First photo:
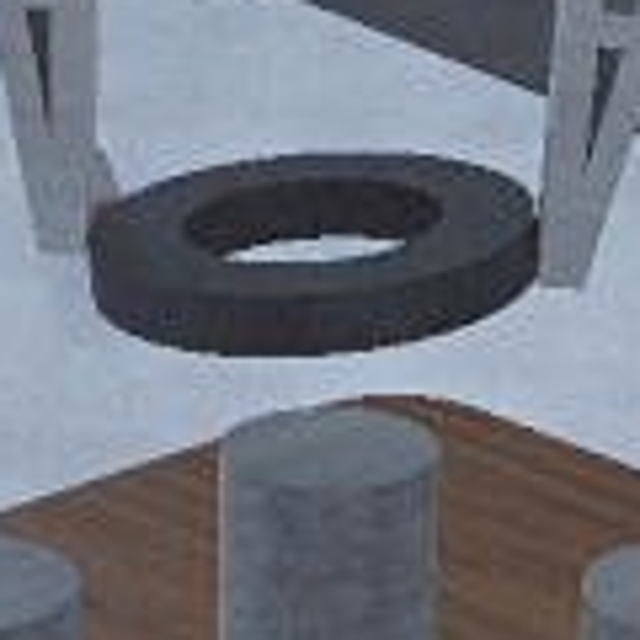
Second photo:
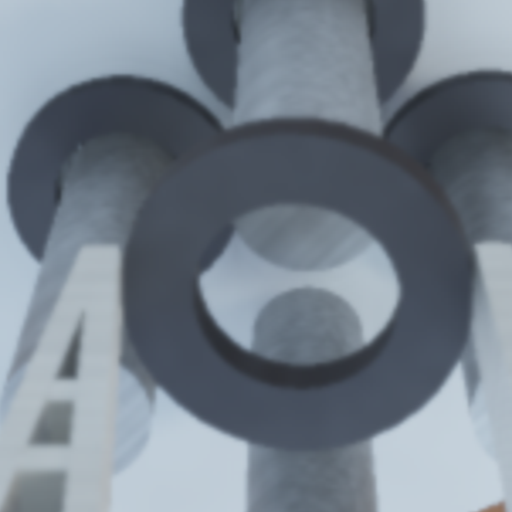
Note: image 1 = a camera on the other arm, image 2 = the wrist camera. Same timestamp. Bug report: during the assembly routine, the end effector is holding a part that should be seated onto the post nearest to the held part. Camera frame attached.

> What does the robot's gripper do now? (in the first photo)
Swing the part's tail end 5 degrees right, pivoting on its leading end. Move the part 1.1 mm right and 1.7 mm away from the camera. Then push it straight on.
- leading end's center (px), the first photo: (316, 280)
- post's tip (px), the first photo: (329, 446)
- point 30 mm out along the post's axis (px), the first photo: (334, 48)
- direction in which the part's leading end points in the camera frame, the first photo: [0.06, 0.92, 0.38]
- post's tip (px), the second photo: (309, 199)
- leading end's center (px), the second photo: (299, 276)
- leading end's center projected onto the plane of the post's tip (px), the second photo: (298, 215)
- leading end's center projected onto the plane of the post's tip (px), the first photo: (314, 455)

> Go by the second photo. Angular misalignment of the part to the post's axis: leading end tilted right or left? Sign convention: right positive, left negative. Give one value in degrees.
+5

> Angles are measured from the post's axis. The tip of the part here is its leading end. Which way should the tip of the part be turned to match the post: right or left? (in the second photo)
Left
